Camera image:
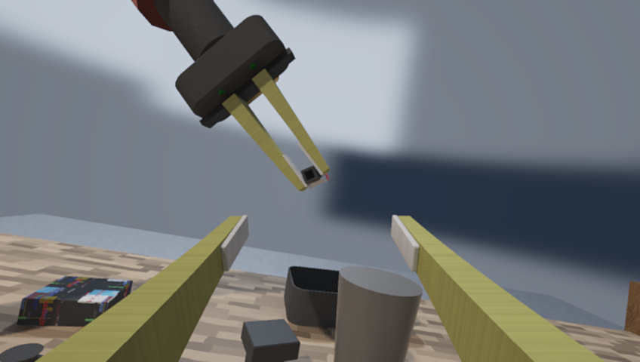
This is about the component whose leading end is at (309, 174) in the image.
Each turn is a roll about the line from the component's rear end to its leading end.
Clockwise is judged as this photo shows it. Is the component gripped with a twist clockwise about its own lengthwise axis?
Yes
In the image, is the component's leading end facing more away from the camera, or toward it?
Toward
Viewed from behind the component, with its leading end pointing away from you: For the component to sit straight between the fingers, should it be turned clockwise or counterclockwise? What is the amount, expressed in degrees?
Clockwise, 14.5°
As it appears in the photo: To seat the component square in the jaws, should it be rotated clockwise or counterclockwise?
Counterclockwise
